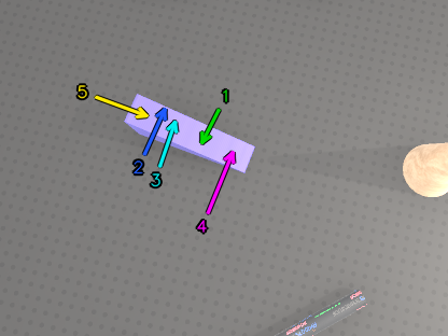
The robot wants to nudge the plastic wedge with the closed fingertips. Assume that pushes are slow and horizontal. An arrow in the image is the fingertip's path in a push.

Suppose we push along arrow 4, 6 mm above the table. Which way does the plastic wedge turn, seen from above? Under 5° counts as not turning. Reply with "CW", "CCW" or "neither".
CCW
